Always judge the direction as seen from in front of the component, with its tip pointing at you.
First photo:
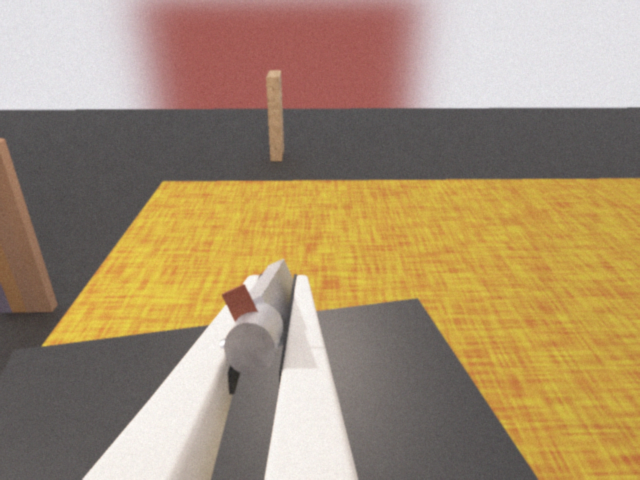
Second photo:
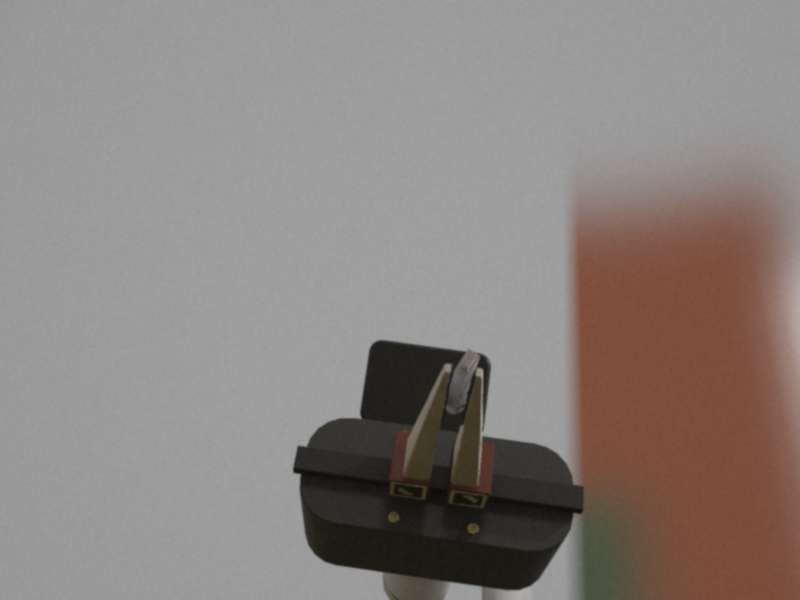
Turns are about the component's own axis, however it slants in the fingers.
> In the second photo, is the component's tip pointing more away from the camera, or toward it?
toward
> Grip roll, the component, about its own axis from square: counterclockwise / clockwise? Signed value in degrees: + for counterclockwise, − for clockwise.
-24
